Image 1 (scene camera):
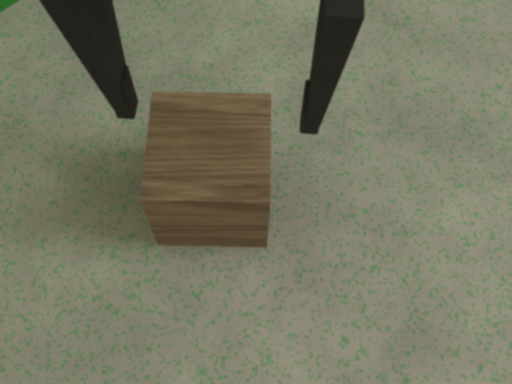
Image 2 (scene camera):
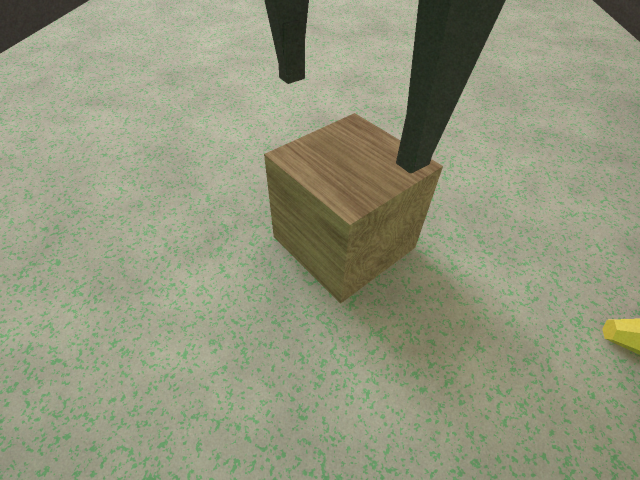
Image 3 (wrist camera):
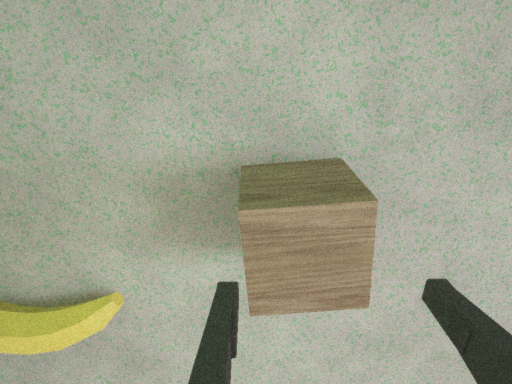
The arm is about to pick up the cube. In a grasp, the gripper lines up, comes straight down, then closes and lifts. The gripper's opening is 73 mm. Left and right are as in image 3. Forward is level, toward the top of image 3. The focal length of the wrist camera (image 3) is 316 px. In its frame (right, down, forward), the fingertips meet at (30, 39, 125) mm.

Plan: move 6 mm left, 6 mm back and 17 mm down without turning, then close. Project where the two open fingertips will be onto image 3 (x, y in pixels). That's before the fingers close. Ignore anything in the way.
(227, 275) and (389, 272)

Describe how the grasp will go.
The fingers miss it, and close on air.
